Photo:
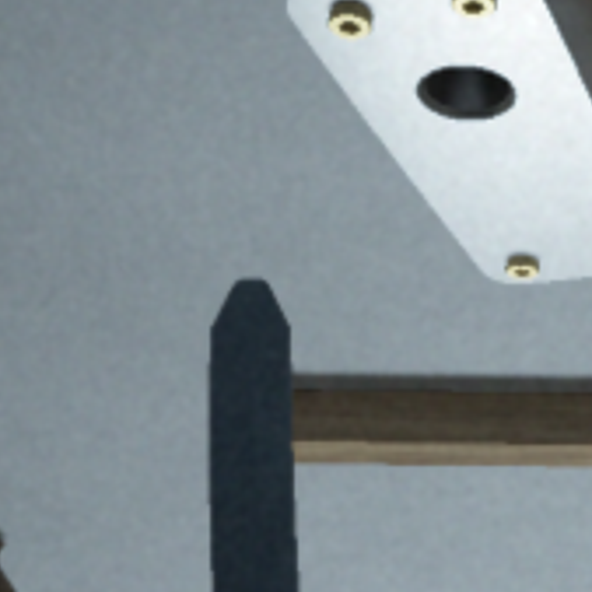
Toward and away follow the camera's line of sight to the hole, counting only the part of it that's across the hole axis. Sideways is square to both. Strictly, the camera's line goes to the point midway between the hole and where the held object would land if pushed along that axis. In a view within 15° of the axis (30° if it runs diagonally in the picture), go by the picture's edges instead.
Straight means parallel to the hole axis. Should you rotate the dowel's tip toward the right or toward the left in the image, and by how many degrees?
Toward the right, 6°
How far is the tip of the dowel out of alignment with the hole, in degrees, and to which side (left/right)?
6 degrees, left
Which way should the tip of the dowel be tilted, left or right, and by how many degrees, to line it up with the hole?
Right, 6 degrees
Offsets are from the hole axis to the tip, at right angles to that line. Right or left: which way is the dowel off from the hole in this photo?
It's off to the left.
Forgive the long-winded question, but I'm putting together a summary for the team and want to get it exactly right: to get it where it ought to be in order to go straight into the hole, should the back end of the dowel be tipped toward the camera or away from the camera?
Away
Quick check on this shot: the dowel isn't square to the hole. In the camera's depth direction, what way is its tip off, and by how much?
Away from the camera, 4°
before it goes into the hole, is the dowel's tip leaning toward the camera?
no
